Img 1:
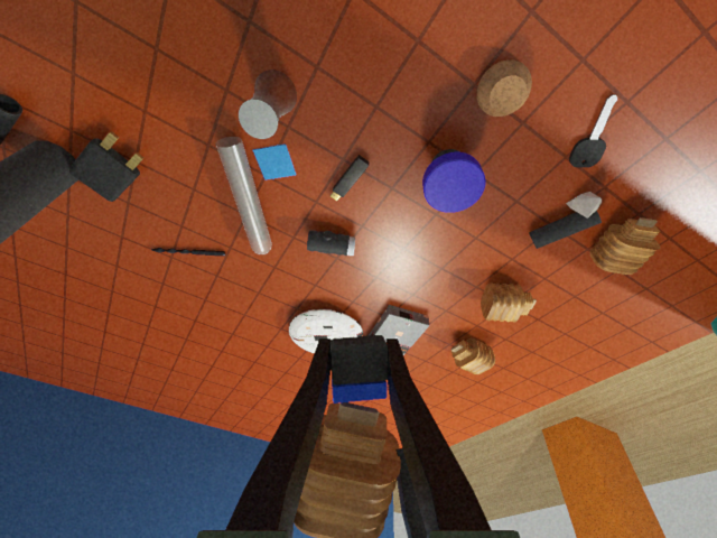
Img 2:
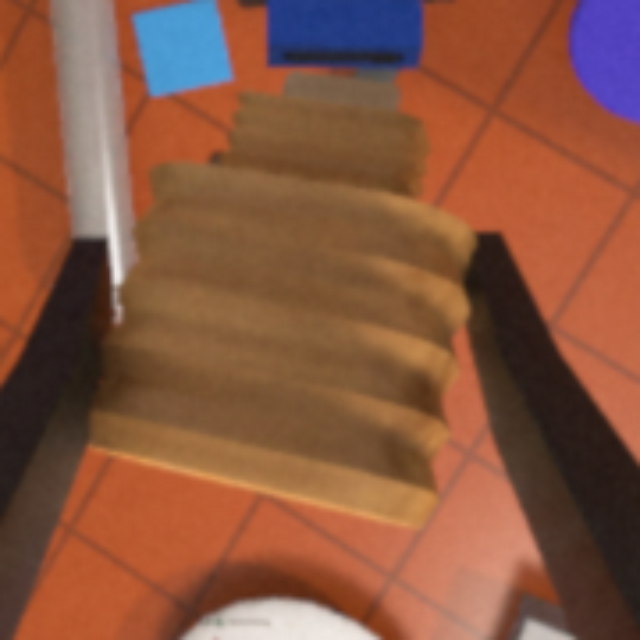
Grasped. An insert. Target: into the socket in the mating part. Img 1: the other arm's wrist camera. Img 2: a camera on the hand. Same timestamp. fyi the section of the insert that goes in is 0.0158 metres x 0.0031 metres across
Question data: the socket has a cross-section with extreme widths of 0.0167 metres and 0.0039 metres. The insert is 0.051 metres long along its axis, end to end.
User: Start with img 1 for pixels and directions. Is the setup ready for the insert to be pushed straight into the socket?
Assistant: No. Tilt the insert's tail end 12° right, pivoting on its tip. Turn it 12° clockwise, as seen from its tail end. Move the insert 2.2 mm farther from the camera. Then slide it straight in.

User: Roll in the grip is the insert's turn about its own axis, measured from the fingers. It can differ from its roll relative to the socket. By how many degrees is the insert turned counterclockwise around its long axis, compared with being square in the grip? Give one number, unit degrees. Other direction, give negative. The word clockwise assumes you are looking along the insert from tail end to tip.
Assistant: 12
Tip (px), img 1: (359, 407)
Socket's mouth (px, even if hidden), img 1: (358, 394)
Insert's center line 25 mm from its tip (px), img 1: (348, 458)
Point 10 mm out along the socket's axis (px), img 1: (359, 415)
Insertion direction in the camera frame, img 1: [-0.01, -0.95, -0.30]
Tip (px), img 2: (344, 81)
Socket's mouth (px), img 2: (343, 57)
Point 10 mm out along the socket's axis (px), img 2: (343, 127)
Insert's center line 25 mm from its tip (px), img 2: (303, 266)
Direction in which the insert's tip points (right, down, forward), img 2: [0.22, -0.90, 0.39]
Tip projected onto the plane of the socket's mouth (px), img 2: (344, 50)
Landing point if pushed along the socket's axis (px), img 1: (359, 398)
